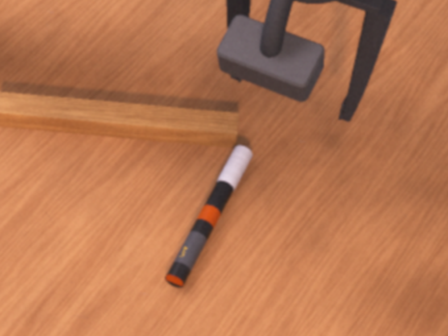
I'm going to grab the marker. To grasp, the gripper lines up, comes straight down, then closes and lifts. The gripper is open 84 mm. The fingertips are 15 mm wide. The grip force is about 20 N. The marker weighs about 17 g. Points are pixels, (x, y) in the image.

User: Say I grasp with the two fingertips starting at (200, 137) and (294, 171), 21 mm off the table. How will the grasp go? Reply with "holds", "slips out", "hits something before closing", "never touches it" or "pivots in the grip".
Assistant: never touches it
